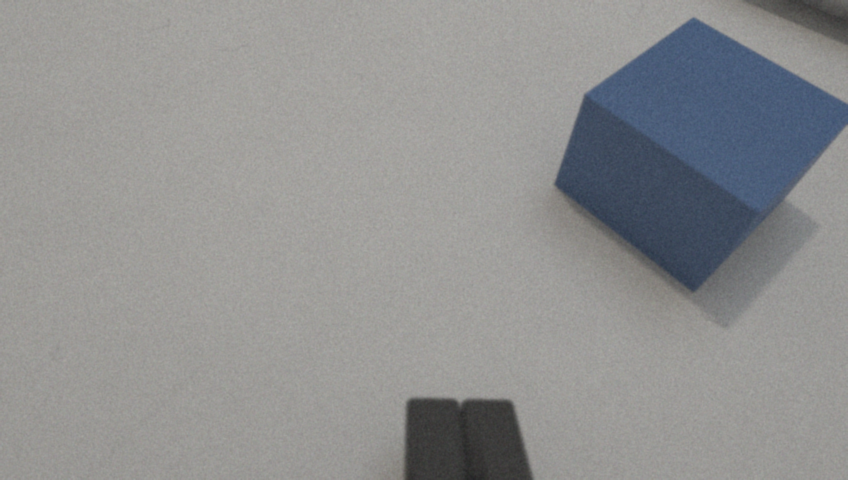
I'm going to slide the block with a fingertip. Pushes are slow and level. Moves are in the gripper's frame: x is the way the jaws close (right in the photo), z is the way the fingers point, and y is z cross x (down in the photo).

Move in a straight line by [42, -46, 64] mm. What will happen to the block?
It slides, and turns clockwise by about 45° (seen from above).

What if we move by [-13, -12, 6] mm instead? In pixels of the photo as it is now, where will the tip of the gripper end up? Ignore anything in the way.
[386, 348]

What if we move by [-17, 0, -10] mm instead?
[350, 466]
